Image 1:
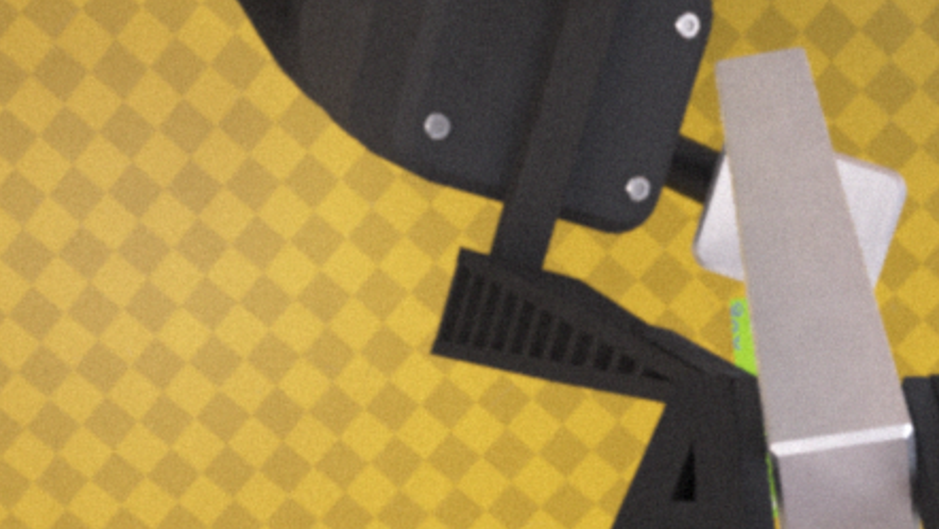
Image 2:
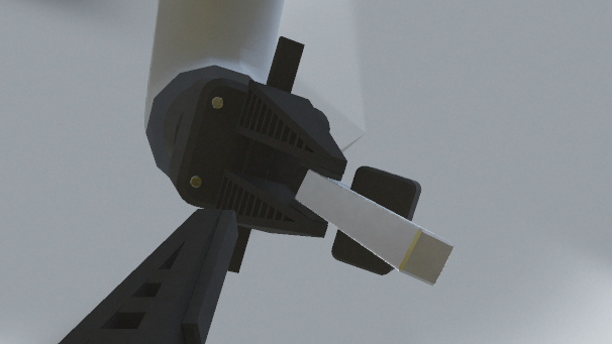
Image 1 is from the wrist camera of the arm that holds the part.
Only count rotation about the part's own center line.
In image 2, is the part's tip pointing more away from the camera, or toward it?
toward

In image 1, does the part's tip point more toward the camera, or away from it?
away

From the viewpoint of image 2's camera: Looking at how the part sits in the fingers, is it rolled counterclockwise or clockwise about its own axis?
clockwise

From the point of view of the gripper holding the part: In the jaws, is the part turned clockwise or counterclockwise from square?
counterclockwise

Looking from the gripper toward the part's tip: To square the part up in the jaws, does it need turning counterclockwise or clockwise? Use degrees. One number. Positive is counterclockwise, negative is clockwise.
-9.5
